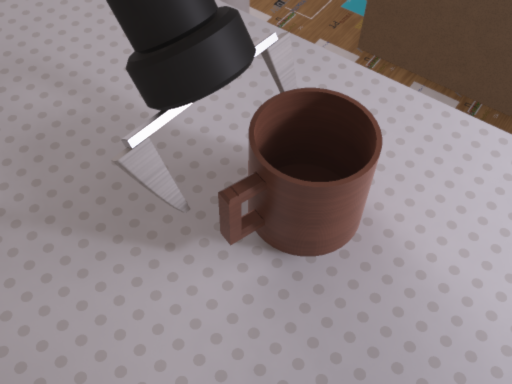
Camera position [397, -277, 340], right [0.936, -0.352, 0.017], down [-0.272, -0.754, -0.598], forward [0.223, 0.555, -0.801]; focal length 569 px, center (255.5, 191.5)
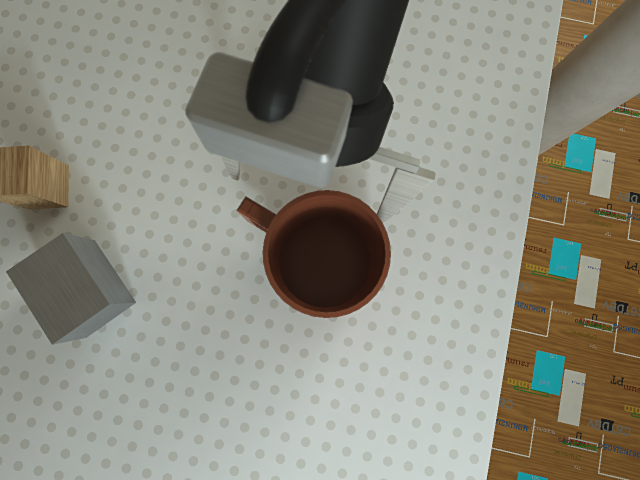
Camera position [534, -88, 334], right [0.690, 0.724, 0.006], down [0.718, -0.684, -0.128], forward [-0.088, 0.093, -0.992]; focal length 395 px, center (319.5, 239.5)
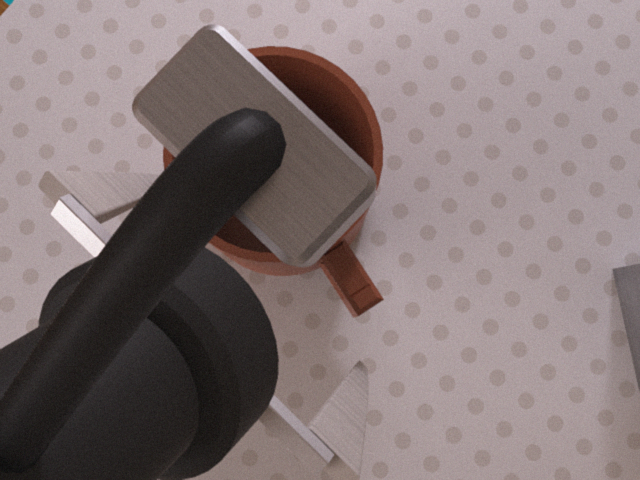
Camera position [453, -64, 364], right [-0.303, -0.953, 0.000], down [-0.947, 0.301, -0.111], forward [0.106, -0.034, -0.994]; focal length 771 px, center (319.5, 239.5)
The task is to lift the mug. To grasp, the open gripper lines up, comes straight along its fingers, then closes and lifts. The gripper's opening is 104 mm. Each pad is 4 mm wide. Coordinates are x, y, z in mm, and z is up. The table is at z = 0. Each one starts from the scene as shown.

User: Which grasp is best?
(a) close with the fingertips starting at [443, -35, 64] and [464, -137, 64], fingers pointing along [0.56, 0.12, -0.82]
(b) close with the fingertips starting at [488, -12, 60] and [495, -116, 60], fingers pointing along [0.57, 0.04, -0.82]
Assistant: (b)

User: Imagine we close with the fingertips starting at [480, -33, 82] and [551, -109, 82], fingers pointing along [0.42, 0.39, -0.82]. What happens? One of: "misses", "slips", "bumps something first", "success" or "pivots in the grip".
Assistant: misses

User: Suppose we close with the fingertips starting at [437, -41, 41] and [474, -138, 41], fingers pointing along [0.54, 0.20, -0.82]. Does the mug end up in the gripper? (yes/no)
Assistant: yes

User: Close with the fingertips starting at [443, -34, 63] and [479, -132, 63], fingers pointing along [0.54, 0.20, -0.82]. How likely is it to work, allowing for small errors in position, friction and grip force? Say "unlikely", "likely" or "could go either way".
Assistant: likely

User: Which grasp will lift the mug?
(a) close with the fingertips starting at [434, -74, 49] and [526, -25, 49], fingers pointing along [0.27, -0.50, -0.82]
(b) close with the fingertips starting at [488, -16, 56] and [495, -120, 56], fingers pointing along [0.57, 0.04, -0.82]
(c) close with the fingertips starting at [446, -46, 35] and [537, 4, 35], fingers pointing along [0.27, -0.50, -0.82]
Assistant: (b)

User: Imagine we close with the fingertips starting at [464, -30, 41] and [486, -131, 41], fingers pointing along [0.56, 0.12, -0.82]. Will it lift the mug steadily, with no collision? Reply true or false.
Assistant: true
